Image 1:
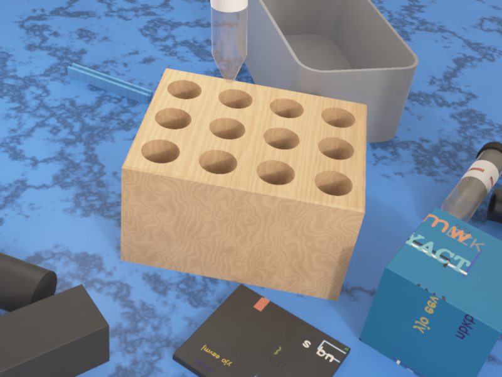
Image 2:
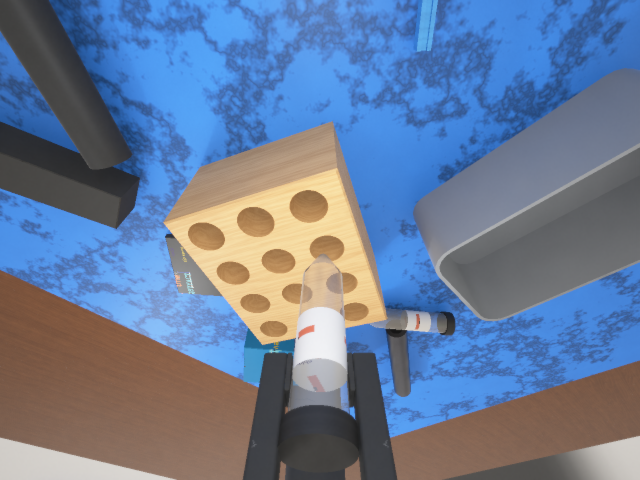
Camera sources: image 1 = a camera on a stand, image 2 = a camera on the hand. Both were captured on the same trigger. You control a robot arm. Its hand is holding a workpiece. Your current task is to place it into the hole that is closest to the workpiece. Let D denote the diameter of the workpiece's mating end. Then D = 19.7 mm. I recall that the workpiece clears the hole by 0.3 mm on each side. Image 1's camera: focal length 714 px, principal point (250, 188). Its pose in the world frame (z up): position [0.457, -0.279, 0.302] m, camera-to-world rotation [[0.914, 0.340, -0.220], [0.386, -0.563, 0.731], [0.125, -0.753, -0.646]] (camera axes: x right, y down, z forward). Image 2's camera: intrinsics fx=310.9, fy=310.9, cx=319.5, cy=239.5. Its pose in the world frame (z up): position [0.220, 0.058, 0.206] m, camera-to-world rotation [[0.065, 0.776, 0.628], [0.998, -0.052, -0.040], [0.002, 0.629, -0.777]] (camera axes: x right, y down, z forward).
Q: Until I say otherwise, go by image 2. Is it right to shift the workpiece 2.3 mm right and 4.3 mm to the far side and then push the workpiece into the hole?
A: No. Tilt the workpiece's back end 6 degrees to the far side, pivoting on its tip. Then make that move, and slide it straight in.
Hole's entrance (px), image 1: (235, 98)
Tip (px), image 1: (229, 81)
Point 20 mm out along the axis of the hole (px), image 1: (239, 69)
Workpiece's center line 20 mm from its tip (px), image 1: (229, 50)
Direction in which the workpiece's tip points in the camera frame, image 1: [-0.02, 0.77, 0.63]
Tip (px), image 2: (323, 257)
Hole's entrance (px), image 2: (327, 249)
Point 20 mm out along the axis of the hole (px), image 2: (327, 273)
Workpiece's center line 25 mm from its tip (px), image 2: (322, 288)
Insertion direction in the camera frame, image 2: [0.00, -0.63, 0.78]
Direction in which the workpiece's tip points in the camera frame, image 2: [0.03, -0.54, 0.84]
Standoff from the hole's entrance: 11.8 mm
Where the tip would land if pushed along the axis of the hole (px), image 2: (323, 243)
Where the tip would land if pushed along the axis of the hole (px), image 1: (227, 98)
